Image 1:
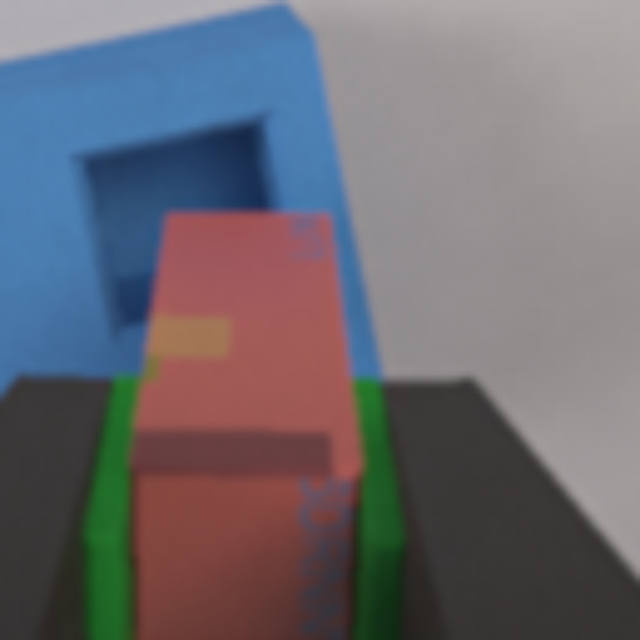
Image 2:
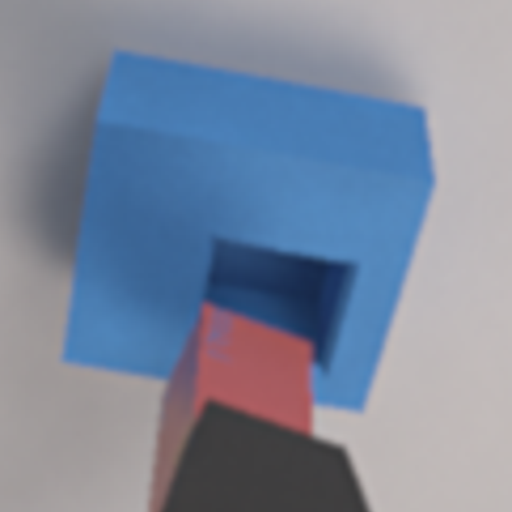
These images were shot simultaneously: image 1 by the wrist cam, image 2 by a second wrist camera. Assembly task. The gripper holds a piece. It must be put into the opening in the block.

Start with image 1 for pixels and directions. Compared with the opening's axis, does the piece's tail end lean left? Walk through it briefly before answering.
Tip at [247, 284]
50 mm back along its center line: [244, 561]
If it were straight, that would be at [348, 533]
The difference has a component of 107.8 px left
At about 15.41 px/mm, that's 107.8 / 15.41 = 7.0 mm
Its tail end leans asin(7.0 / 50) = 8° that way, so its tip points right
So: yes
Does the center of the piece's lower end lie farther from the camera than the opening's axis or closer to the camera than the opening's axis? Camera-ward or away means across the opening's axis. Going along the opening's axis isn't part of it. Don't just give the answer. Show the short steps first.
Image 1: tip at [247, 284], opening at [194, 230]
Image 2: tip at [235, 366], opening at [269, 310]
Let g be the gap along the axis, d the offset away from image 1's camera, and s the offset to the right in image 1
s ≈ 3.0 mm
In image 1 it looks 6.5 mm out along the axis: 0.32 g + 0.95 d - 0.03 s = 6.5
In image 2 it looks 7.5 mm out along the axis: 0.61 g - 0.04 d + 0.79 s = 7.5
Solving: g = 8.7 mm, d = 4.0 mm
So: farther
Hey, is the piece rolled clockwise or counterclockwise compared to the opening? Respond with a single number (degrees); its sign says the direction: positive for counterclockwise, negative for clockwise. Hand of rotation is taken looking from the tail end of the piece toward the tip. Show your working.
Across its tip, its midline runs from [173, 283] to [321, 285]
Matched to the opening, that would run from [175, 297] to [320, 271]
So it's rolled about 12° clockwise
So: -12
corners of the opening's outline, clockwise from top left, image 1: [83, 164], [266, 124], [301, 292], [123, 332]
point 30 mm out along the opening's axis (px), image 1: [231, 342]
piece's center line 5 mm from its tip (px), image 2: [234, 387]
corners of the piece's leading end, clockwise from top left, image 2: [206, 306], [304, 343], [263, 423], [167, 389]
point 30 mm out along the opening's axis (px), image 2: [263, 467]
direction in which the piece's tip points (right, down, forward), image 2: [0.01, -0.43, 0.90]
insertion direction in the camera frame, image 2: [0.02, -0.55, 0.83]
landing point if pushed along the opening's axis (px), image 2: [238, 325]
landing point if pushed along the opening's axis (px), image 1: [236, 256]
